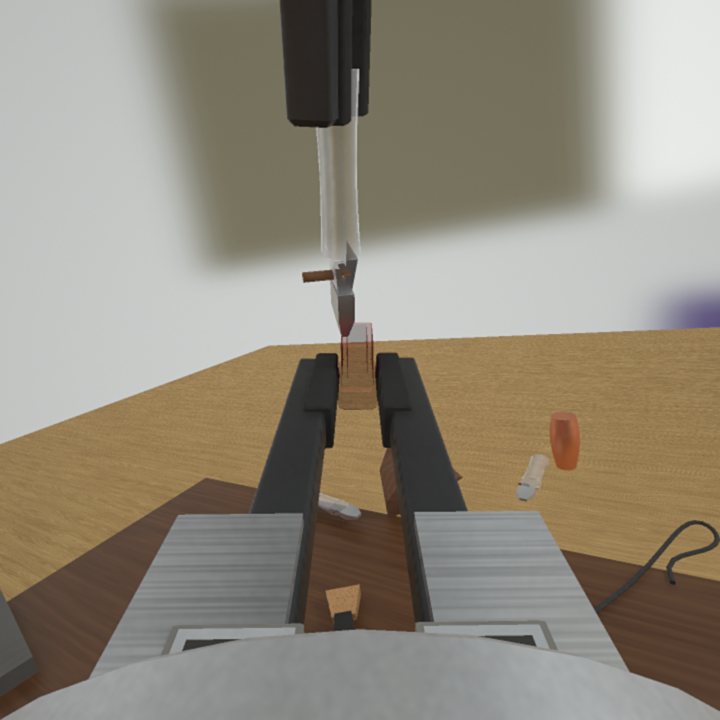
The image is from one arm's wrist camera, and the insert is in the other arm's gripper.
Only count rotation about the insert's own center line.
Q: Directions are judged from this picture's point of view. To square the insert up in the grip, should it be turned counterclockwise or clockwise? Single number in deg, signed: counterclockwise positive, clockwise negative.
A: -24

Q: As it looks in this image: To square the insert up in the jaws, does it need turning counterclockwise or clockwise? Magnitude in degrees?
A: clockwise, 24°

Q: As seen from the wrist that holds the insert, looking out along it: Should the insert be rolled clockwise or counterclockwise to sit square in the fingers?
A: clockwise
